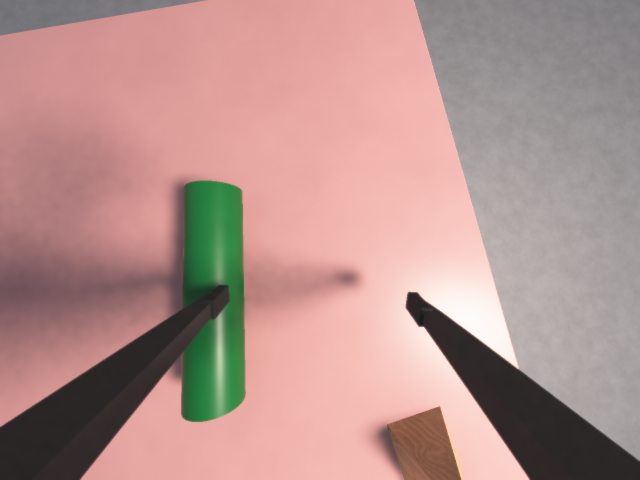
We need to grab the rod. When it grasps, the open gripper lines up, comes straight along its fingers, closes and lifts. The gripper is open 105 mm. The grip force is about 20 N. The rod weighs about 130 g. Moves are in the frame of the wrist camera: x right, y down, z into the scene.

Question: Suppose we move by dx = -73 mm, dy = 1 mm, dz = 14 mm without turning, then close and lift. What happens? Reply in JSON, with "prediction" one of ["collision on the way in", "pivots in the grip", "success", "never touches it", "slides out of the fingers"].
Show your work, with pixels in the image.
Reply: Open fingertips: (126, 289) and (286, 295)
Their height above the table: 22 mm
Way in: clear.
The fingers overlap it by 17 mm from their tips.
Width at the pads: 35 mm
Once gripped, the pads press on it about 10° from head-on.
Weight: about 130 g
Center of mass: (215, 290)
The pads can hold that.
Answer: {"prediction": "success"}

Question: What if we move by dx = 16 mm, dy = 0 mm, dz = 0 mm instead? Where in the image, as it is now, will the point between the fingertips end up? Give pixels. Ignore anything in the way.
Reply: (344, 296)

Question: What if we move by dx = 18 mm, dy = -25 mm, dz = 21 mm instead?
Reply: (344, 253)
